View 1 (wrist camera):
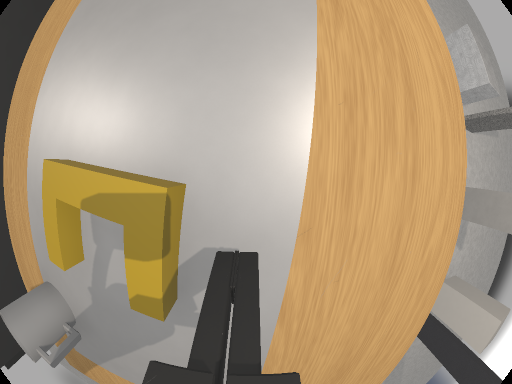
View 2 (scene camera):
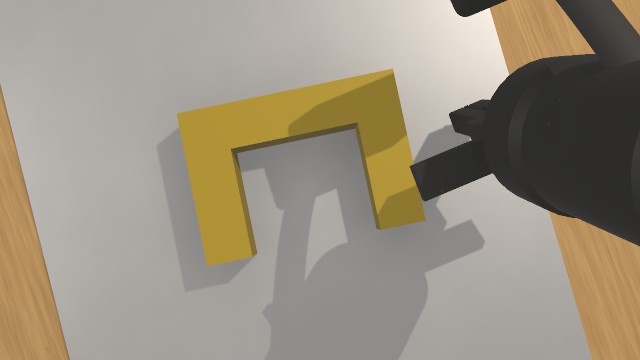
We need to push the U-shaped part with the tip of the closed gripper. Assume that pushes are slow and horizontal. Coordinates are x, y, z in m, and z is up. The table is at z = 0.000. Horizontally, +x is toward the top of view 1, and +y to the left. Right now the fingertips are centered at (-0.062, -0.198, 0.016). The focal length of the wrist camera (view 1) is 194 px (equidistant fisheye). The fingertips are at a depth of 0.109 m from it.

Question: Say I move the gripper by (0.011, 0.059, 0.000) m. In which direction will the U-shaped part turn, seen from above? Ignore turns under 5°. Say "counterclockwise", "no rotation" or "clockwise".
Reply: no rotation
